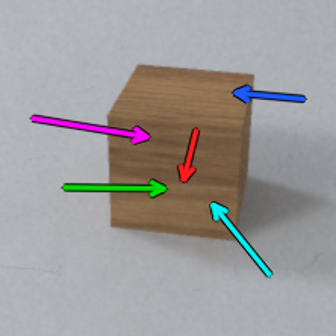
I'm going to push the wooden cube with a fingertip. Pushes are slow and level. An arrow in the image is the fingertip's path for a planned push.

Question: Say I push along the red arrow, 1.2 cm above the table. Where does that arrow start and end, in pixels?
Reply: From [196, 130] to [183, 179]

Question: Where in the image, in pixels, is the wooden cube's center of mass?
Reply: [184, 148]

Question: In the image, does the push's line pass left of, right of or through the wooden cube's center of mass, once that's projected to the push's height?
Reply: Through it

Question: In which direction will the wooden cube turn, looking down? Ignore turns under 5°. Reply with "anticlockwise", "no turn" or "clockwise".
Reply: no turn
